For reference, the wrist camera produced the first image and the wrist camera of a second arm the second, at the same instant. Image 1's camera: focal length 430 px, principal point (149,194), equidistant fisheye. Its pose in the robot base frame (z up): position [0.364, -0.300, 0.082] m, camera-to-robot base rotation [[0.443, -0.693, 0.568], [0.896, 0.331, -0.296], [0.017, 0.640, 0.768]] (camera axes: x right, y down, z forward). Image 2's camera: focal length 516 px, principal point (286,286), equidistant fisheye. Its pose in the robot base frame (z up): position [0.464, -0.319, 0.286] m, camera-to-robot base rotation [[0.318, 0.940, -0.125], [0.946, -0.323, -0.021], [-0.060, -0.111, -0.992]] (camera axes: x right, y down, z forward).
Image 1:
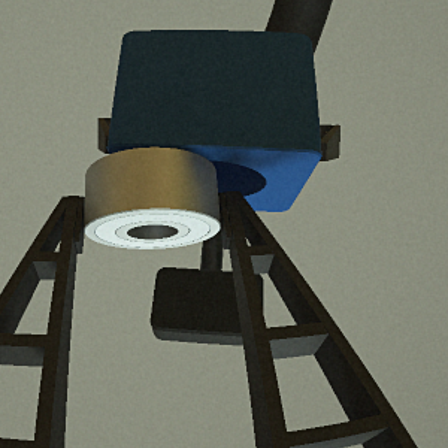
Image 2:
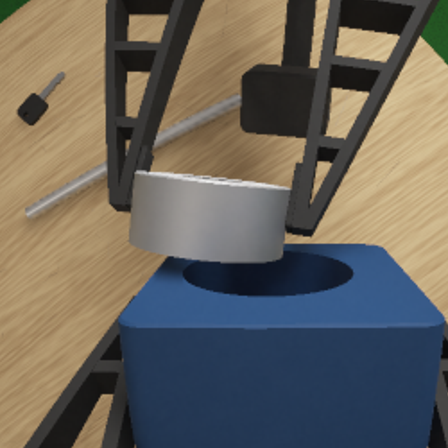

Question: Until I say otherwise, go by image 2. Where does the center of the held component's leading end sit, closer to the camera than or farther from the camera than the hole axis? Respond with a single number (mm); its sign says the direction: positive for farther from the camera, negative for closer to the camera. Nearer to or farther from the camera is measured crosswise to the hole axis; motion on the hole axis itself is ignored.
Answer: 12
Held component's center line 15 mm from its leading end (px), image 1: (152,229)
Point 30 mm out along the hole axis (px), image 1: (199,283)
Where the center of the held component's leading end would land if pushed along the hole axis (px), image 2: (205,258)
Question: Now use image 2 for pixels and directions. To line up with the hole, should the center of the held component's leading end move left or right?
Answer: Right
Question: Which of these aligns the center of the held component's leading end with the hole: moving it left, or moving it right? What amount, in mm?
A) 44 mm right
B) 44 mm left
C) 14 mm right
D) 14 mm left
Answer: C
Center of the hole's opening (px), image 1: (205,182)
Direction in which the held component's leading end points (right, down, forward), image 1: [-0.03, -0.93, 0.37]
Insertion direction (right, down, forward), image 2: [-0.01, 0.96, 0.29]
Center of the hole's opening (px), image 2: (268,269)
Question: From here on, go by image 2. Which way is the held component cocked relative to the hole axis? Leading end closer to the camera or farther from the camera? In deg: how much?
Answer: Closer, 4 degrees
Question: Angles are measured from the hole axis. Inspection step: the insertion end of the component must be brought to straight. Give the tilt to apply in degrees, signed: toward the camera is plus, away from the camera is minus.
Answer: -4°
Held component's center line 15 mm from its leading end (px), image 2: (212,182)
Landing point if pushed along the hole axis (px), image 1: (151,168)
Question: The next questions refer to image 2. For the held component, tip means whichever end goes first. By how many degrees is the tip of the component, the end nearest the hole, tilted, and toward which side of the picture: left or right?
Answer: 8° to the left
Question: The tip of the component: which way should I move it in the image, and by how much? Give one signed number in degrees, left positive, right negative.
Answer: -8°
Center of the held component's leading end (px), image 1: (150,177)
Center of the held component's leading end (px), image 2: (205,246)
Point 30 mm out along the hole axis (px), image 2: (267,127)
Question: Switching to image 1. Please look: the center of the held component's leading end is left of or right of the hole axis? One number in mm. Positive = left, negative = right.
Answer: 16
